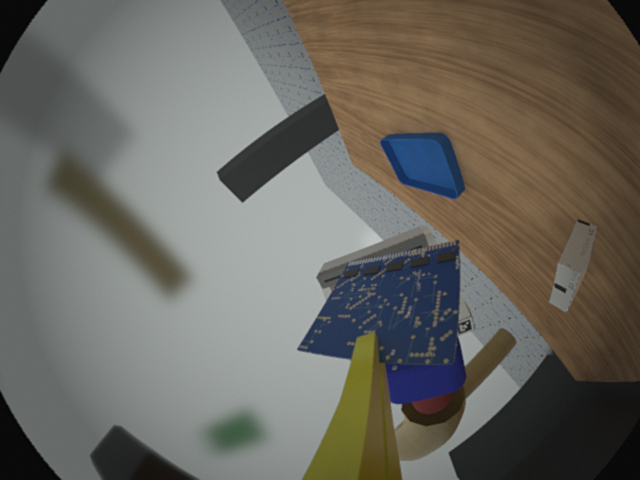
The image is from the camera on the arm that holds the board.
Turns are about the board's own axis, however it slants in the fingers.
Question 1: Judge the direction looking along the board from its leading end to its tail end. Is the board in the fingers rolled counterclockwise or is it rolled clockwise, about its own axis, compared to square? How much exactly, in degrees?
Counterclockwise, 1°
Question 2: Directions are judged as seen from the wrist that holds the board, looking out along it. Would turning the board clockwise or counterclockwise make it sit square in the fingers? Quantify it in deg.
Counterclockwise, 1°
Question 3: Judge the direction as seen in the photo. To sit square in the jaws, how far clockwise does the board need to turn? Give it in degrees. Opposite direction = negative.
-1
